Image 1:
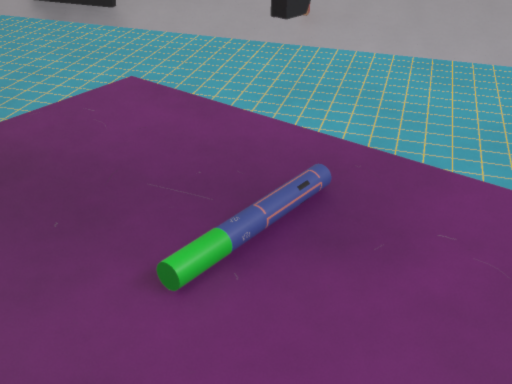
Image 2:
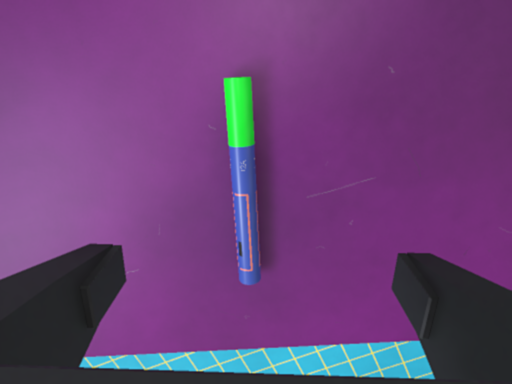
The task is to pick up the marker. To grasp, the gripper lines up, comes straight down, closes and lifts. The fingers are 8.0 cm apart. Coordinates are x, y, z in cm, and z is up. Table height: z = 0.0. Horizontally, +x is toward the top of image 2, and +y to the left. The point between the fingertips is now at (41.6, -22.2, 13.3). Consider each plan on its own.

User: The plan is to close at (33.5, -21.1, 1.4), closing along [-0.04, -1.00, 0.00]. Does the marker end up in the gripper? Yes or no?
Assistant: No

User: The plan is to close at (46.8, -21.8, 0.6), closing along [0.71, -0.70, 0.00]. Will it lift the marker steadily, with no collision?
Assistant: No.

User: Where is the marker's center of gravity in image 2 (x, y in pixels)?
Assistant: (244, 188)

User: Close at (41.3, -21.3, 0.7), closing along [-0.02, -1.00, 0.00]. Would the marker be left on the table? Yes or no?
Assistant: No

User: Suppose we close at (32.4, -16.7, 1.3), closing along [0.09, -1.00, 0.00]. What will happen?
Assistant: A finger hits the marker on the way in.

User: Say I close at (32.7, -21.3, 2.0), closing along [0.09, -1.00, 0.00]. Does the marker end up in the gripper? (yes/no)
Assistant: no

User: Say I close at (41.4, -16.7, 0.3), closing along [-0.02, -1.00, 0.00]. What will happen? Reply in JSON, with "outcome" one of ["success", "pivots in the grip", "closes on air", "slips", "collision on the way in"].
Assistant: {"outcome": "collision on the way in"}

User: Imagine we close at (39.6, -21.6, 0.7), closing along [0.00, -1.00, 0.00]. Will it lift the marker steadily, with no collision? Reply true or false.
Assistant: true

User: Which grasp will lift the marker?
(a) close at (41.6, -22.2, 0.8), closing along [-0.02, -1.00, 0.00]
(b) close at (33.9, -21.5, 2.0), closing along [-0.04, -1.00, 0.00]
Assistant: (a)

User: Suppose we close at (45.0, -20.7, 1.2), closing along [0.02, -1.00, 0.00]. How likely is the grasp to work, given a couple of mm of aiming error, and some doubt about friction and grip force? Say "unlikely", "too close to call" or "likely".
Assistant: too close to call
